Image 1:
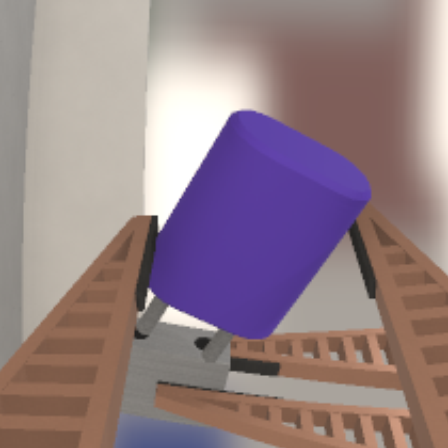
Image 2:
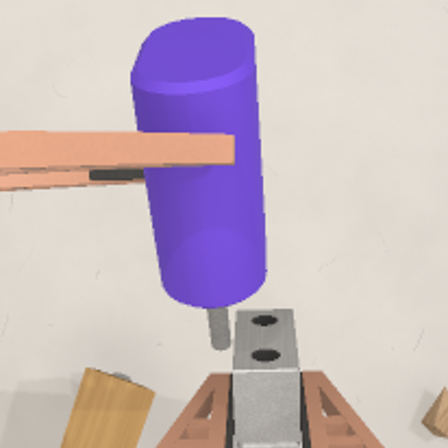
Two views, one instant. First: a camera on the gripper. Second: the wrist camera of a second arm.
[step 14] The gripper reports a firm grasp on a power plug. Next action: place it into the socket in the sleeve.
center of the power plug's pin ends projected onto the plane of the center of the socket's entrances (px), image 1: (172, 360)
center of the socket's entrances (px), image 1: (171, 338)
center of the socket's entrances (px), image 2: (265, 336)
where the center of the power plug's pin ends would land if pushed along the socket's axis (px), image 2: (223, 339)
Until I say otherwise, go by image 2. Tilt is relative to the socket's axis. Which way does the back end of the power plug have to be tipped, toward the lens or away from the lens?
Away from the lens
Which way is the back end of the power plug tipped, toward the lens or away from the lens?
Toward the lens
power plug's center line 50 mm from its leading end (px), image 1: (273, 199)
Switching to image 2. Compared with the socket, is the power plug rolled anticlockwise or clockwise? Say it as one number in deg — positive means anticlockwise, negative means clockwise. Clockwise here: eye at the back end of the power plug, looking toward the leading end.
-0.1
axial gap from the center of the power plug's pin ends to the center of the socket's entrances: 5.5 mm
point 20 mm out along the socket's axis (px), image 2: (263, 254)
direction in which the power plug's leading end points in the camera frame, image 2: [0.04, 0.79, 0.61]
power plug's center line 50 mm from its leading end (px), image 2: (201, 116)
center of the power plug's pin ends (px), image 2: (222, 317)
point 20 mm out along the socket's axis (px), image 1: (184, 279)
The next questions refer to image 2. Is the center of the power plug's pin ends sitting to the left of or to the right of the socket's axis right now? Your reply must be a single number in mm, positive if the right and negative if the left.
-9.6
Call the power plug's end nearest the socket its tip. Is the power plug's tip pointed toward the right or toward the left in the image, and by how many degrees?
Toward the right, 2.3°
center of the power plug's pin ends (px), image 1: (175, 344)
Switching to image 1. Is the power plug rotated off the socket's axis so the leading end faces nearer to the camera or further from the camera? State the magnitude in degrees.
further, 0.7°
